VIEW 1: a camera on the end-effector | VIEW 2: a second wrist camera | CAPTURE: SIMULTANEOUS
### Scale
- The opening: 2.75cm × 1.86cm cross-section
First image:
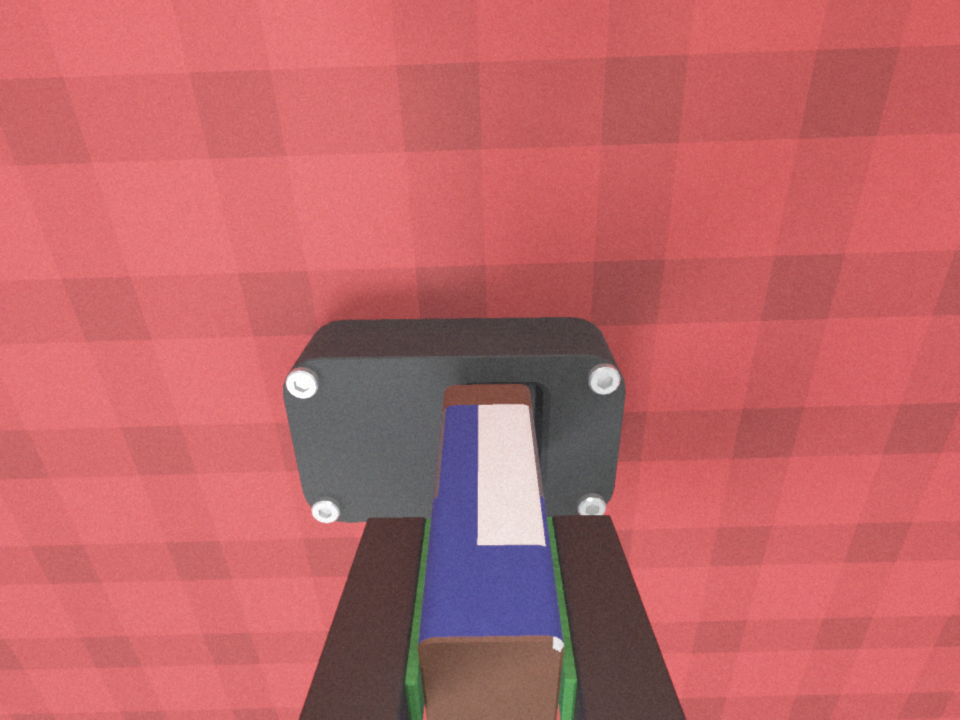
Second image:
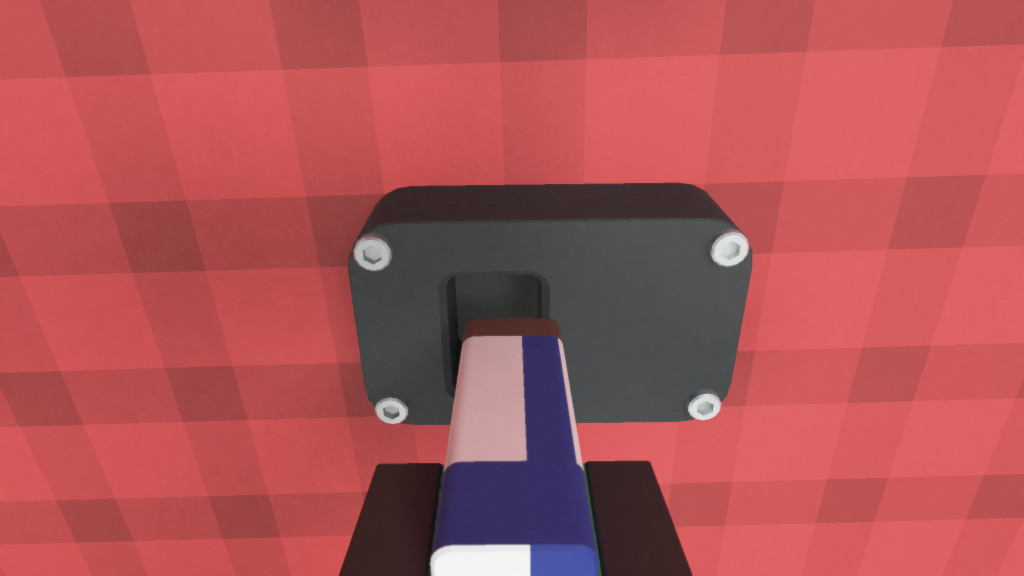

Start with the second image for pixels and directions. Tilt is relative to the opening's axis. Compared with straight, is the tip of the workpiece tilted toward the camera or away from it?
The tip is tilted 4° away from the camera.

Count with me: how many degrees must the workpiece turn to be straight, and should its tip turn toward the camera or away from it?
4 degrees, toward the camera.

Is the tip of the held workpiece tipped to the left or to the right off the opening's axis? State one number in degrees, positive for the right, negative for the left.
0

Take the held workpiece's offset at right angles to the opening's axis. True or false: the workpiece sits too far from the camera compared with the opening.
True

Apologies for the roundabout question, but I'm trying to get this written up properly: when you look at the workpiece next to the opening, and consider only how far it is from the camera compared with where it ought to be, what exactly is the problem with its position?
It's too far from the camera
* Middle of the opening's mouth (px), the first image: (502, 439)
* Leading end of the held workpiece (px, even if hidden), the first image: (487, 434)
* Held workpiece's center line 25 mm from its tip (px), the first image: (488, 522)
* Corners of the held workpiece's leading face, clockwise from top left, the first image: (445, 385), (528, 384), (525, 478), (451, 479)
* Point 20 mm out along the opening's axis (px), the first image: (505, 497)
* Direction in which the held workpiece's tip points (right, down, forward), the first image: [-0.01, -0.52, 0.86]
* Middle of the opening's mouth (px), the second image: (495, 339)
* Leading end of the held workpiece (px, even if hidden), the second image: (512, 379)
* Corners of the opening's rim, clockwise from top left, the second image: (444, 278), (542, 277), (541, 395), (452, 396)
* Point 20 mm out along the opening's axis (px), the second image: (493, 401)
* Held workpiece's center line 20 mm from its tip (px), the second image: (513, 442)
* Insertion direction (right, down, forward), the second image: [0.00, -0.46, 0.89]
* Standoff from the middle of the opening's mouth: 5.9 mm
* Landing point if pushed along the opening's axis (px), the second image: (512, 362)
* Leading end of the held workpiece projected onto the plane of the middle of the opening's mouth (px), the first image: (487, 419)

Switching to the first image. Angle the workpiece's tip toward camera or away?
away

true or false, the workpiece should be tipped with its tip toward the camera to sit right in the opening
false
